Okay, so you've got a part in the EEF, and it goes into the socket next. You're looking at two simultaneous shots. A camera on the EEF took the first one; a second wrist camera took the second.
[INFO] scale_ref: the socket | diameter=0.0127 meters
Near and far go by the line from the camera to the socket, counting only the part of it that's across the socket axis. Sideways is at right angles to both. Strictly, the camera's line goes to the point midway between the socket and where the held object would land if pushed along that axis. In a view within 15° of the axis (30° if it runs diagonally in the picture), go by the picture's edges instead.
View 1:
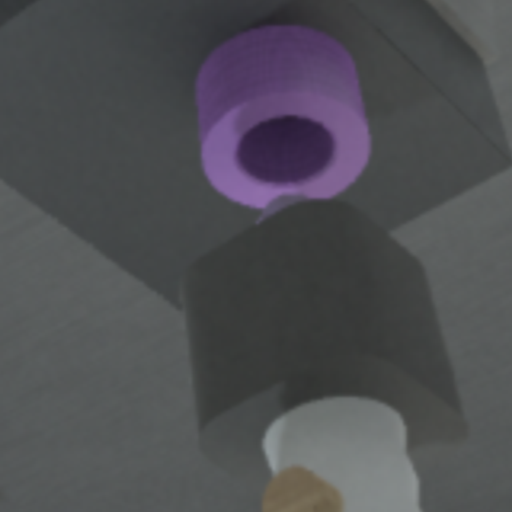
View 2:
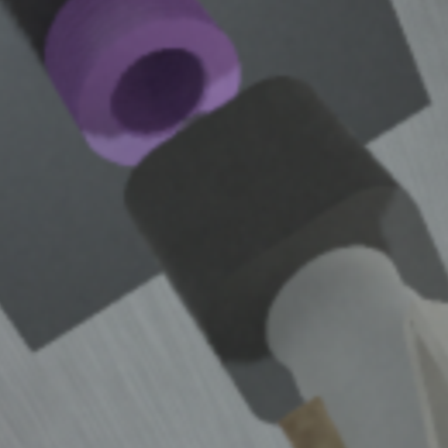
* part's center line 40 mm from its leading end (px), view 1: (343, 486)

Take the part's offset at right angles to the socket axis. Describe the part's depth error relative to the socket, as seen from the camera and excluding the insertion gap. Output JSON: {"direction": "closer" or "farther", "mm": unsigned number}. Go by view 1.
{"direction": "farther", "mm": 1.8}

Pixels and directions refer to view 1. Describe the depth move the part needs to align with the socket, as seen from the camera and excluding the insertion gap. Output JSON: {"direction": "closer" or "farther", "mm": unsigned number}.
{"direction": "closer", "mm": 1.8}
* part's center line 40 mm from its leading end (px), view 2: (362, 347)
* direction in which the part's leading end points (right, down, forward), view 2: [-0.37, -0.41, 0.83]
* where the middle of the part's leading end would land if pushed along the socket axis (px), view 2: (172, 96)
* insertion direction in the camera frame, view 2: [-0.37, -0.44, 0.82]
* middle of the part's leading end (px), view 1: (289, 210)
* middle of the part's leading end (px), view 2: (199, 134)

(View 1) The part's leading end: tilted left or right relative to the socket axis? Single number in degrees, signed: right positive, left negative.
-2

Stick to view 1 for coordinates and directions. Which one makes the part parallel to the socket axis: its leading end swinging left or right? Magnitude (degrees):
right, 2°
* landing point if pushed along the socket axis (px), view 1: (282, 162)
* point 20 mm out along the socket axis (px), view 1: (303, 271)
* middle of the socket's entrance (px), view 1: (286, 152)
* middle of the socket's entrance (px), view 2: (160, 93)
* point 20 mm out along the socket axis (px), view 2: (226, 188)
